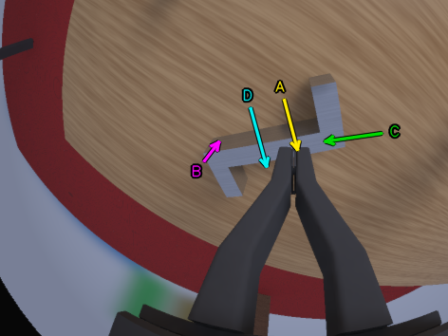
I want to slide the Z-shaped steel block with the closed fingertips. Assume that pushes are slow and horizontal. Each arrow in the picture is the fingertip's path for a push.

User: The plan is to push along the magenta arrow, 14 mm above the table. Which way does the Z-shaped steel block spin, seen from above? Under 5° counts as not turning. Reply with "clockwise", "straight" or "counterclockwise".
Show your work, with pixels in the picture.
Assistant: The push goes from [204, 161] to [218, 142].
In the picture, it goes mostly up.
The center of mass is at [272, 142].
The push's line passes left of the center of mass.
Pushing up, left of the center of mass, turns it clockwise.
Answer: clockwise
